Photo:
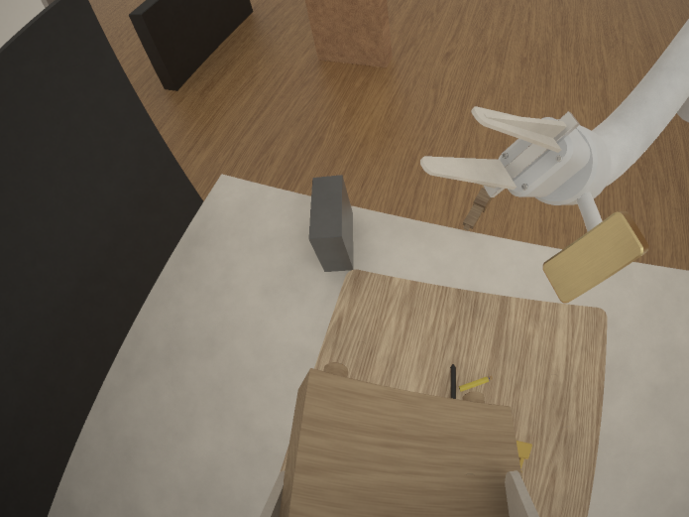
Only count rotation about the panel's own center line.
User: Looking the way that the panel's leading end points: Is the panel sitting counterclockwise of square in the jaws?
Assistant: No

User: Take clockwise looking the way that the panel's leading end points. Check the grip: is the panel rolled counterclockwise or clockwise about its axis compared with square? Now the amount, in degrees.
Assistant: Clockwise, 24°

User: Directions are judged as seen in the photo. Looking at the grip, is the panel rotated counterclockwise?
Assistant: No

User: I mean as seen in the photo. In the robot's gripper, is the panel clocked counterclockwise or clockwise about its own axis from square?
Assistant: Clockwise
